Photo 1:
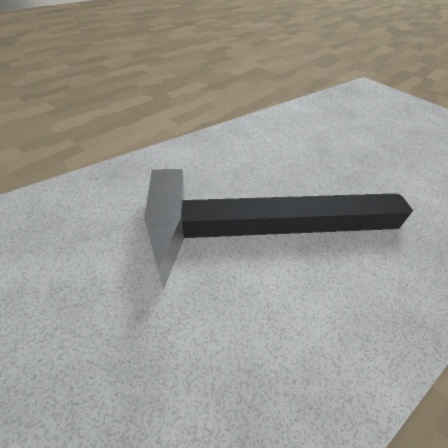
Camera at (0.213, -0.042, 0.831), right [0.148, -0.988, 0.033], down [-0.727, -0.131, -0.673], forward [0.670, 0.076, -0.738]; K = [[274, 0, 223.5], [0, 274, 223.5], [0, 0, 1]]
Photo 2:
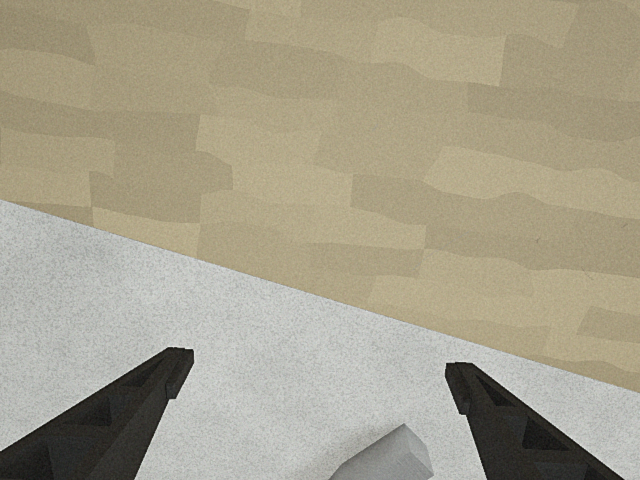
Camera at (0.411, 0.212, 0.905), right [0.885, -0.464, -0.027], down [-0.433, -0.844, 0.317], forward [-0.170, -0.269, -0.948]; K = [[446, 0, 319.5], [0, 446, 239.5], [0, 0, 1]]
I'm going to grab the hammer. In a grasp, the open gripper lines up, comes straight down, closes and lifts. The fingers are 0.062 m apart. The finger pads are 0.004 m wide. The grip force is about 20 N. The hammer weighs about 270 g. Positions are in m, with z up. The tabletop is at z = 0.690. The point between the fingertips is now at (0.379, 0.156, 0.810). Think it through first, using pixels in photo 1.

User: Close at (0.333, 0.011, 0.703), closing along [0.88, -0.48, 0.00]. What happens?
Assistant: Open fingertips: (125, 240) and (195, 187)
Their height above the table: 0.013 m
Way in: clear.
The fingers overlap it by 0.008 m from their tips.
Width at the pads: 0.034 m
Once gripped, the pads press on it about 30° from head-on.
Weight: about 270 g
Center of mass: (180, 213), 0.010 m horizontally from the middle of where it's gripped
The pads can hold that.
Answer: It's held firmly, and lifts cleanly.
